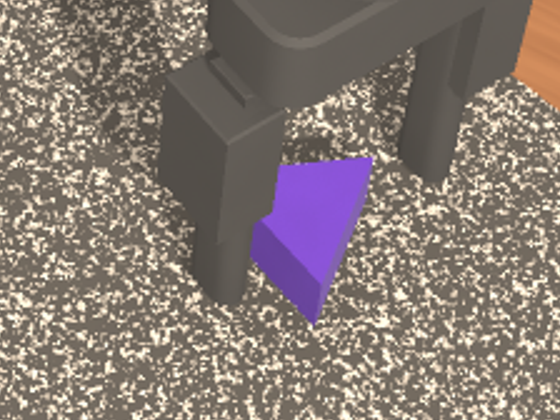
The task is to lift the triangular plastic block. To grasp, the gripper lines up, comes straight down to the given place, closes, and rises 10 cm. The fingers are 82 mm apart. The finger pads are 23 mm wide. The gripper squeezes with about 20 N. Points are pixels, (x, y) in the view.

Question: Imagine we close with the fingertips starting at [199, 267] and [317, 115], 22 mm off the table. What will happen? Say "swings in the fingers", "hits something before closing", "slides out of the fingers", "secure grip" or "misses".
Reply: slides out of the fingers
